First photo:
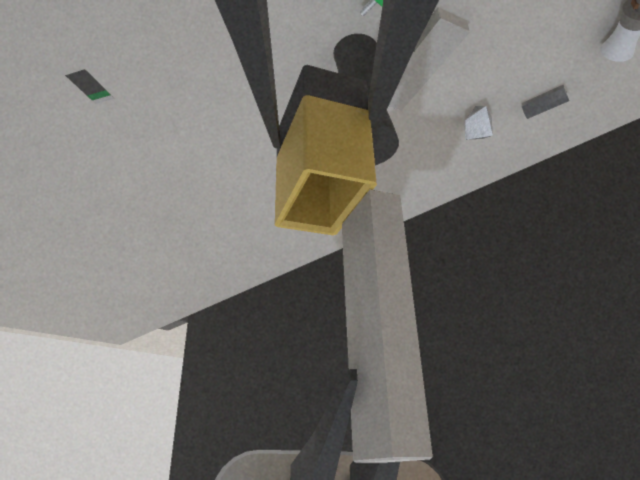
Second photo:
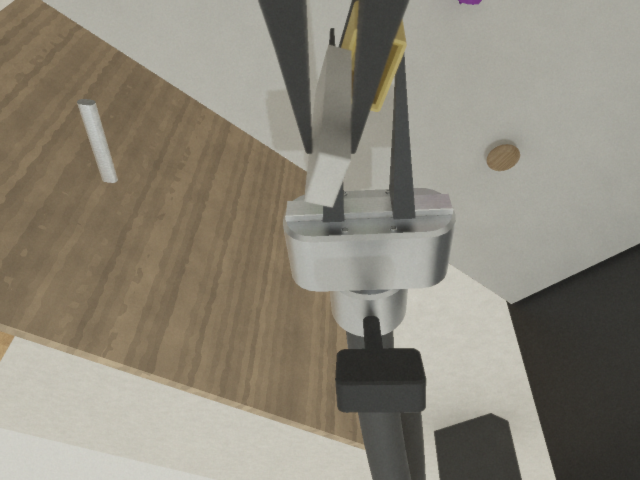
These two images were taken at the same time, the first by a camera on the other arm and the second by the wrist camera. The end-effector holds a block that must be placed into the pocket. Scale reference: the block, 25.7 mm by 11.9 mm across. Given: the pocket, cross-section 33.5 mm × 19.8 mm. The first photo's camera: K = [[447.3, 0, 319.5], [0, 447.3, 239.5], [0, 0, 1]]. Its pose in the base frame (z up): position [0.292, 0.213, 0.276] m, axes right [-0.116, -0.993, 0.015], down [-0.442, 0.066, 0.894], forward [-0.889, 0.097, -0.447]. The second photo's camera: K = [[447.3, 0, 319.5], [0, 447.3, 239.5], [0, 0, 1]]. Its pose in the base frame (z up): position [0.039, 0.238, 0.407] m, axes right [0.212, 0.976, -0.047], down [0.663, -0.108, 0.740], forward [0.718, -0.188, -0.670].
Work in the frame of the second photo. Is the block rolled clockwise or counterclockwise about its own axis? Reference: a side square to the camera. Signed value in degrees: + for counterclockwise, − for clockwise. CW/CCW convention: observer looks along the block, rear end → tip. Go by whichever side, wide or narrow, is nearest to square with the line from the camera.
-12.2
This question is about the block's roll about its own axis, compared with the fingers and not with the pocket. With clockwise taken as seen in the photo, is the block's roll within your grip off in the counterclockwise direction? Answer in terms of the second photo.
No
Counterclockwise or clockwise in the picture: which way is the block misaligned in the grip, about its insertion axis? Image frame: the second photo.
clockwise
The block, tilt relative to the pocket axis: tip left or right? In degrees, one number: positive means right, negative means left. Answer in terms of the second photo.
-0.2
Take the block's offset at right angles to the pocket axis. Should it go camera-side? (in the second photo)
No.
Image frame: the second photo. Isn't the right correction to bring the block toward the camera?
No
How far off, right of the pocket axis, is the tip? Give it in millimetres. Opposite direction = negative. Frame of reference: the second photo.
-17.8
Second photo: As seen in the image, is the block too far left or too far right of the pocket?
Too far left
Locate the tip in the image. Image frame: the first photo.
[369, 209]
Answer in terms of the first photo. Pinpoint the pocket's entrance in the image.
[322, 206]
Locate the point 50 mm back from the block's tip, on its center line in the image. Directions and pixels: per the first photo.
[380, 341]
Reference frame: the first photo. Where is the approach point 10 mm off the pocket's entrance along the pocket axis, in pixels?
[322, 230]
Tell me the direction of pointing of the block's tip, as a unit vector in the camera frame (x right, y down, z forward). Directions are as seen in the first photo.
[-0.02, -0.89, 0.47]
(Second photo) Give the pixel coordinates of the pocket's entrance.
[368, 73]
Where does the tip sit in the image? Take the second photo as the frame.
[333, 71]
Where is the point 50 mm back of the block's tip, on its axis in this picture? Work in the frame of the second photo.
[329, 129]
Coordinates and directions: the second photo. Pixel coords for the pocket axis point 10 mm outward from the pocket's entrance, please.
[368, 83]
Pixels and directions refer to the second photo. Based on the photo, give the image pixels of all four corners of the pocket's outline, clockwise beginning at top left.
[359, 36], [398, 47], [375, 106], [340, 97]
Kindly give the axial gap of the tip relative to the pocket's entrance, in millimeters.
0.2 mm
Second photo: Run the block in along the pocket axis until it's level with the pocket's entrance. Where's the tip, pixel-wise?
[333, 70]
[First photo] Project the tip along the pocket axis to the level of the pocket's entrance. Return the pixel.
[369, 209]
